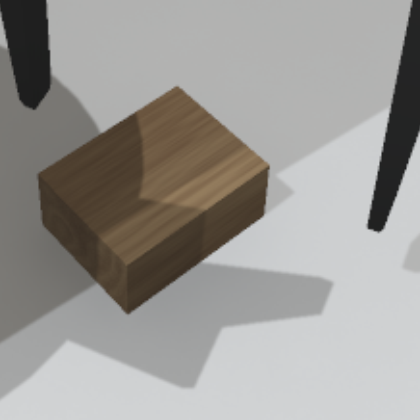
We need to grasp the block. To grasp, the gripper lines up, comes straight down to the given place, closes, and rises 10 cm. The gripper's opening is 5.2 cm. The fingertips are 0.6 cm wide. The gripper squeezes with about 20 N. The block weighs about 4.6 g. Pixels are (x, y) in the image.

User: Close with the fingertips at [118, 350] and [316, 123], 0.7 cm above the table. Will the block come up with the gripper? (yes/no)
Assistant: no
